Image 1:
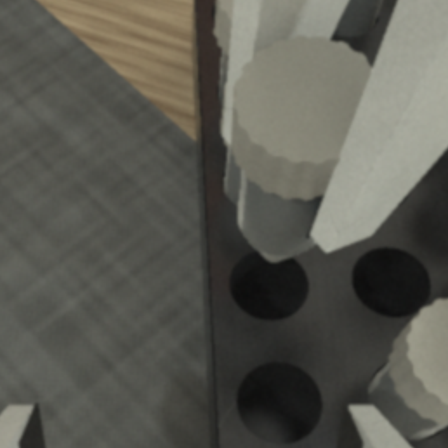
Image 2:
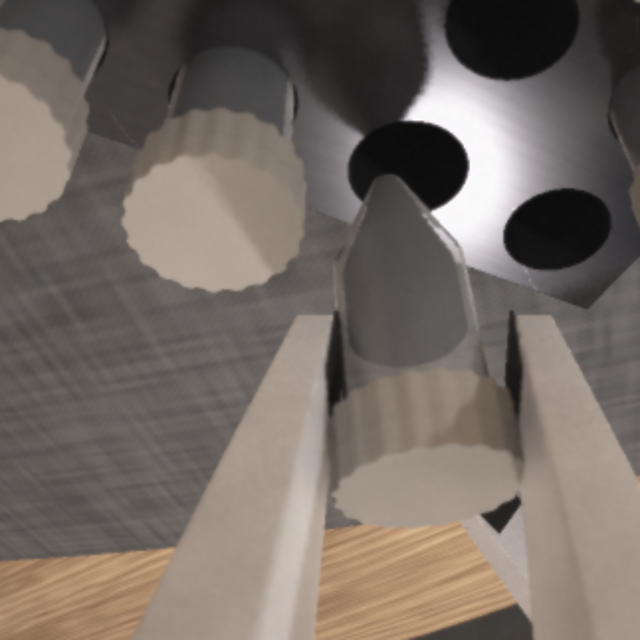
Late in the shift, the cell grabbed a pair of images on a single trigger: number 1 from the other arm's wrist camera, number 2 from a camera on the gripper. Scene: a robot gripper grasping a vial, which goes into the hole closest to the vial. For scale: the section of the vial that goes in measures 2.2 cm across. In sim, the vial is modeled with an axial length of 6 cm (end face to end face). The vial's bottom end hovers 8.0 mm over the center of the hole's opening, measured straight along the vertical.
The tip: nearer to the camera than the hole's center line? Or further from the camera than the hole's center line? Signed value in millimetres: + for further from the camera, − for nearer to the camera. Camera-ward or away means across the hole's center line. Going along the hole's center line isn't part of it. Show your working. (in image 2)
Image 2: tip at (387,185), hole at (408,170)
Image 1: tip at (273,253), hole at (269,284)
Let g be the gap along the axis, d the offset away from image 2's camera, and s the offset to the right in image 2
s ≈ -4.3 mm
In image 2 it looks 2.2 mm out along the axis: 0.62 g + 0.78 d + 0.02 s = 2.2
In image 1 it looks 8.7 mm out along the axis: 0.5 g - 0.68 d - 0.53 s = 8.7
Solving: g = 8.1 mm, d = -3.5 mm
Answer: -3.5
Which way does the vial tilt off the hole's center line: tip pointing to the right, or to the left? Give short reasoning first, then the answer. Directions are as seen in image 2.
Tip at (387,185)
50 mm back along its center line: (422,427)
If it were straight, that would be at (406,412)
The difference has a component of 13.8 px to the right
At about 7.03 px/mm, that's 13.8 / 7.03 = 2.0 mm
Its tail end leans asin(2.0 / 50) = 2° that way, so its tip points to the left
Answer: Left
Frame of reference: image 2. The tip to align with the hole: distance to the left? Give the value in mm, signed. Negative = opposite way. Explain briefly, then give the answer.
Tip at (387,185), hole at (408,170)
Gap along the axis ≈ 8.0 mm
Pushed straight in, it lands at (385,158)
Its miss has a component of 22.3 px to the left
Scale that way ≈ 5.24 px/mm
Offset = 22.3 / 5.24 = 4.3 mm
Answer: -4.3
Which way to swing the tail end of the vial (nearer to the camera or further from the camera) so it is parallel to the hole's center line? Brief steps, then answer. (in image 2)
Tip at (387,185)
50 mm back along its center line: (422,427)
If it were straight, that would be at (406,412)
The difference has a component of 17.7 px further from the camera
At about 3.93 px/mm, that's 17.7 / 3.93 = 4.5 mm
Its tail end leans asin(4.5 / 50) = 5° that way, so its tip points nearer to the camera
Answer: Nearer
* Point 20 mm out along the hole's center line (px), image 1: (280,246)
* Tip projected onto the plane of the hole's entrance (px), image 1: (269,267)
